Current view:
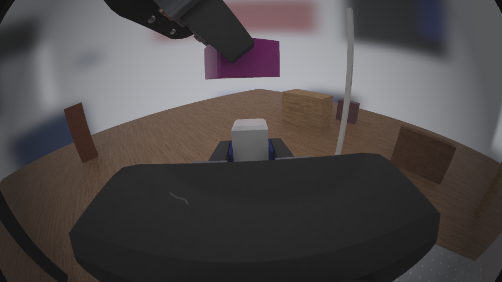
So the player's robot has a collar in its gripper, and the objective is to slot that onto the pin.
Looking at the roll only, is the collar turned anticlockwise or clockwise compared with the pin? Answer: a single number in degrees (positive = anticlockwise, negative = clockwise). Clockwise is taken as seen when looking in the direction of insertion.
+26

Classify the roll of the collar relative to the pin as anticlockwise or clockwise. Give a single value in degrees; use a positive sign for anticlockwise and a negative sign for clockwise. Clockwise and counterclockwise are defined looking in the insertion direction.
+26

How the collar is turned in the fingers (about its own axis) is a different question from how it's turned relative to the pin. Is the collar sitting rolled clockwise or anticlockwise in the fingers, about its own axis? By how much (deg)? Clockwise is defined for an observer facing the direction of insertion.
23° anticlockwise

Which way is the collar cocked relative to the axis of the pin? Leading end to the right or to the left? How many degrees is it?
1° left

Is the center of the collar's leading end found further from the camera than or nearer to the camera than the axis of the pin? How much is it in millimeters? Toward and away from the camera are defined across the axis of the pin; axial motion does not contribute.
Hard to tell from this view: somewhere between 0.0 mm and 11.0 mm further. I'd look again from closer, or from another side.

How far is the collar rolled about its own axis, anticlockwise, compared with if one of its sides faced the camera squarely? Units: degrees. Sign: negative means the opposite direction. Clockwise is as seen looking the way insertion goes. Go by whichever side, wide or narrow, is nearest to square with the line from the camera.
+22

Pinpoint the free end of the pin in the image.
(249, 122)

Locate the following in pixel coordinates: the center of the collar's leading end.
(239, 77)

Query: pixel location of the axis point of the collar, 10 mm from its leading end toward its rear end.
(239, 61)

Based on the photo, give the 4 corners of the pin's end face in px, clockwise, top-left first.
(237, 119), (262, 118), (264, 125), (234, 126)

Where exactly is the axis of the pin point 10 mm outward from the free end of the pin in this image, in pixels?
(248, 106)

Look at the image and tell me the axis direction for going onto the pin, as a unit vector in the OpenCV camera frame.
[0.04, 0.93, 0.35]

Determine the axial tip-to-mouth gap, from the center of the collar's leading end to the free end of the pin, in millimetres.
27.4

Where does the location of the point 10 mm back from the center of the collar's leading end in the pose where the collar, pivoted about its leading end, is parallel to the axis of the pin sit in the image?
(238, 61)

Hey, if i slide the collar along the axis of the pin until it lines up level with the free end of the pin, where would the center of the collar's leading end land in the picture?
(241, 120)
